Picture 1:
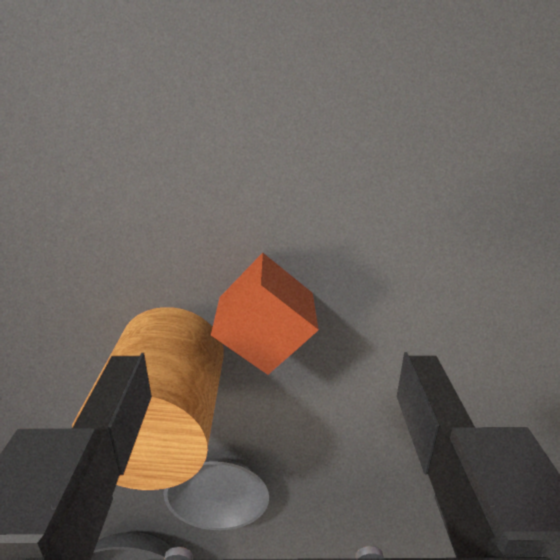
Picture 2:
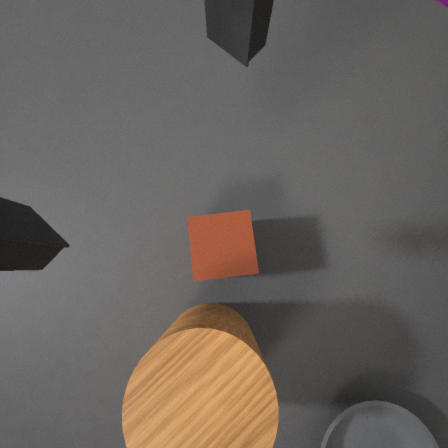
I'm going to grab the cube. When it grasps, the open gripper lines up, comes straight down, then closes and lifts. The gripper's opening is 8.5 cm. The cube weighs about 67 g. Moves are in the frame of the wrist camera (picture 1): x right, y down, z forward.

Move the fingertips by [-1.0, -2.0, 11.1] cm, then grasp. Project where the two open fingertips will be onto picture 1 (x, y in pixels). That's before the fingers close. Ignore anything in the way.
[188, 299] and [330, 299]

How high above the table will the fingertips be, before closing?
1.8 cm

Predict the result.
It's held firmly, and lifts cleanly.
